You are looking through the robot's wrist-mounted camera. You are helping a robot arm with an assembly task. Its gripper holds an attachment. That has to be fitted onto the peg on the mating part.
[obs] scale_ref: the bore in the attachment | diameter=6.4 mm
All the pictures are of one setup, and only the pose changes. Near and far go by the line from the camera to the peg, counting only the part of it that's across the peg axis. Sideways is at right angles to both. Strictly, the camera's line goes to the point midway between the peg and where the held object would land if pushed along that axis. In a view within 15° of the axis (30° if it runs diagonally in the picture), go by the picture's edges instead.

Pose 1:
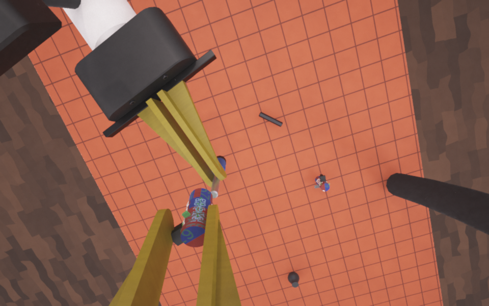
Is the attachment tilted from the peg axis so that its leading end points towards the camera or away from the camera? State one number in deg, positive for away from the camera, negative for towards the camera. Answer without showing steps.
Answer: -11

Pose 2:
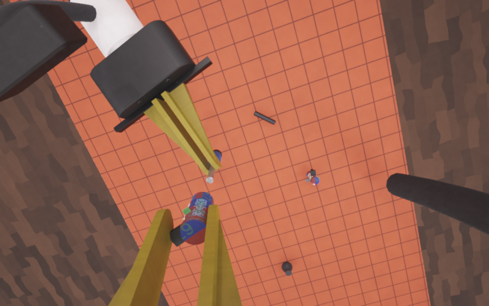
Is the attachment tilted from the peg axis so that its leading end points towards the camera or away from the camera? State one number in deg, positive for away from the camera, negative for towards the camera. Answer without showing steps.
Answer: -1

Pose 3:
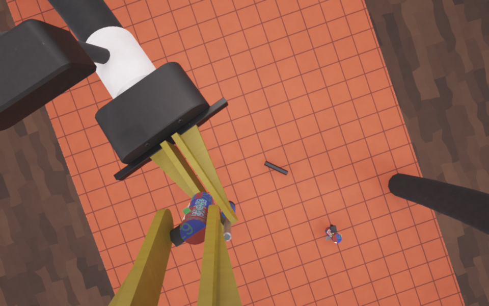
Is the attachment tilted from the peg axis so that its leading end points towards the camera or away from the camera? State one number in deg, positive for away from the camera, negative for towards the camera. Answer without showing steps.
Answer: -13

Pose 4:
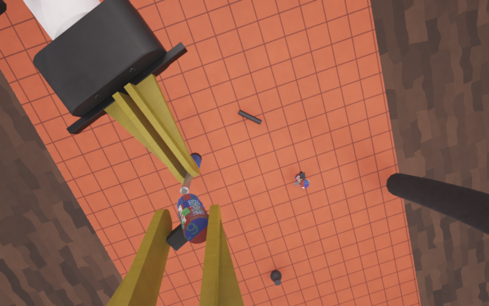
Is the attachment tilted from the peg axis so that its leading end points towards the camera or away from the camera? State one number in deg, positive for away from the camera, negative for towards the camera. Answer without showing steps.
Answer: 6

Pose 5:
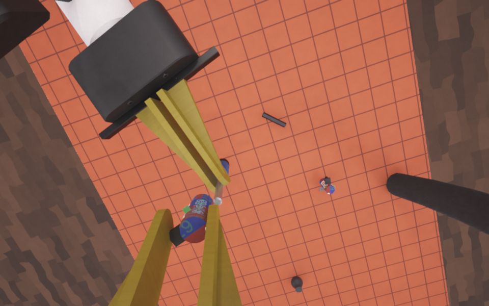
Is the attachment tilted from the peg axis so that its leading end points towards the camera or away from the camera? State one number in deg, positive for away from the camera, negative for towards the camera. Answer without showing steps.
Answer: 4

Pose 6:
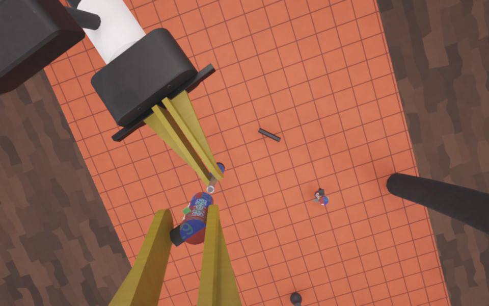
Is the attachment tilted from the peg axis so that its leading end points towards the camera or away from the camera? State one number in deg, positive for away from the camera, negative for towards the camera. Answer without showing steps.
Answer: -6
